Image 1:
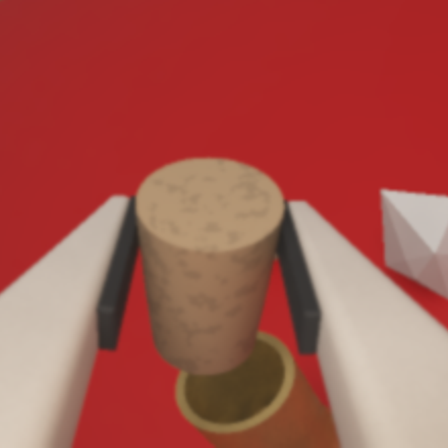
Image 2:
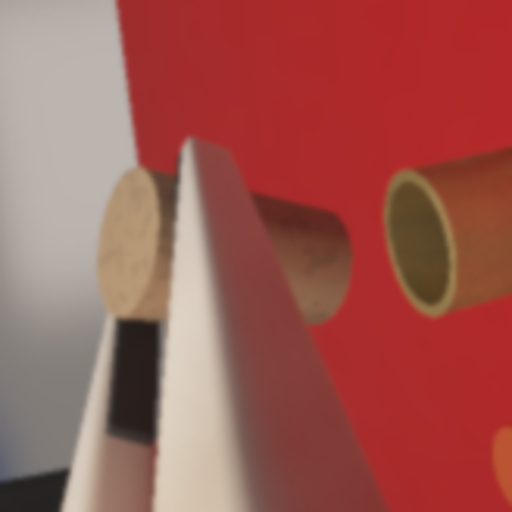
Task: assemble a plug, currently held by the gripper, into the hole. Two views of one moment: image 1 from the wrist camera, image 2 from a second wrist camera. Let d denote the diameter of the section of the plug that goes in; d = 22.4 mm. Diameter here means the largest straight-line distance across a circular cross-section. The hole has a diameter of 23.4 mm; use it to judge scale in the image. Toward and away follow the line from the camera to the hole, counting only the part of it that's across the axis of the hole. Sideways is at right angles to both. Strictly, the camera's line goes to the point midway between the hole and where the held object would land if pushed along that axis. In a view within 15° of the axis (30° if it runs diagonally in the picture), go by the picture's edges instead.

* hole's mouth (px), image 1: [233, 379]
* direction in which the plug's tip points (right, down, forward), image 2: [0.89, 0.20, 0.42]
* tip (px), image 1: [204, 334]
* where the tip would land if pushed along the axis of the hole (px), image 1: [239, 381]
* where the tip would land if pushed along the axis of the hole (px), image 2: [421, 241]
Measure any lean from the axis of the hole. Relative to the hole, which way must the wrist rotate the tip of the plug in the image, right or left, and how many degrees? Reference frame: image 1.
Right, 21 degrees
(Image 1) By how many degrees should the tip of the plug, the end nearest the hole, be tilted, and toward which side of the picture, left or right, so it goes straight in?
21° to the right
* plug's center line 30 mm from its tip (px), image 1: [208, 228]
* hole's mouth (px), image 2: [418, 243]
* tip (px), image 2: [317, 267]
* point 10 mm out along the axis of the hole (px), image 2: [369, 255]
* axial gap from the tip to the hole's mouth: 20.6 mm
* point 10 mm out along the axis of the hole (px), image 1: [217, 358]
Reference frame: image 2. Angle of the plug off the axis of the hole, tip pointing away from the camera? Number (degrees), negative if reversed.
17
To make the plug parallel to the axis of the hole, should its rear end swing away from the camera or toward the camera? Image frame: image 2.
away
